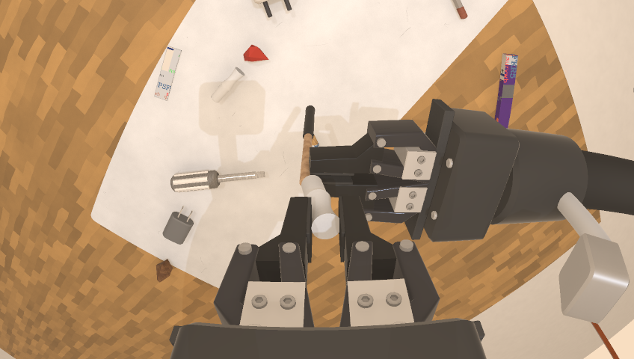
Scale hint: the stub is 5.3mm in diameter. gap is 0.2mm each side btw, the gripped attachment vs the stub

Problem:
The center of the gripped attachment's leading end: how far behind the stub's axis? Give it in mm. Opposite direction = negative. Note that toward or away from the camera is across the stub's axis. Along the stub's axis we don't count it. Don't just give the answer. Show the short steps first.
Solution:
Leading end at (311, 184), stub at (304, 183)
Gap along the axis ≈ 2.8 mm
Pushed straight on, it lands at (311, 181)
Its miss has a component of 2.1 px toward the viewer
Scale that way ≈ 1.65 px/mm
Offset = 2.1 / 1.65 = 1.3 mm
=> -1.3
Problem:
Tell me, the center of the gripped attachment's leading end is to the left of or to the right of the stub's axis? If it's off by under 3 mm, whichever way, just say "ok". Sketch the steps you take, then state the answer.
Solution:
Leading end at (311, 184), stub at (304, 183)
Gap along the axis ≈ 2.8 mm
Pushed straight on, it lands at (311, 181)
Its miss has a component of 7.3 px to the right
Scale that way ≈ 1.95 px/mm
Offset = 7.3 / 1.95 = 3.7 mm
=> right
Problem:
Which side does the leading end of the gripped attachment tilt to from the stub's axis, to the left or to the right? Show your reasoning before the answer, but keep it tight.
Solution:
Leading end at (311, 184)
30 mm back along its center line: (322, 214)
If it were straight, that would be at (310, 221)
The difference has a component of 11.6 px to the right
At about 2.33 px/mm, that's 11.6 / 2.33 = 5.0 mm
Its tail end leans asin(5.0 / 30) = 10° that way, so its leading end points to the left
=> left
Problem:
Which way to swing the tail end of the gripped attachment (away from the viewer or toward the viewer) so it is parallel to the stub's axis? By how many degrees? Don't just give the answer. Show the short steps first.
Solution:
Leading end at (311, 184)
30 mm back along its center line: (322, 214)
If it were straight, that would be at (310, 221)
The difference has a component of 6.8 px toward the viewer
At about 1.84 px/mm, that's 6.8 / 1.84 = 3.7 mm
Its tail end leans asin(3.7 / 30) = 7° that way, so its leading end points away from the viewer
=> away, 7°
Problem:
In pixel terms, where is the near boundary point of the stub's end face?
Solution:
(304, 178)
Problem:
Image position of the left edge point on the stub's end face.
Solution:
(299, 182)
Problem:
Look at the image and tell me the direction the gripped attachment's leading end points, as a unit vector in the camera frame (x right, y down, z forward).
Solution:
[-0.16, -0.41, 0.90]
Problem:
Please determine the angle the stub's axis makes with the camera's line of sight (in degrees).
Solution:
32°
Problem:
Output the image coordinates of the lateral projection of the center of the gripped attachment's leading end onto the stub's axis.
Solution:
(304, 186)
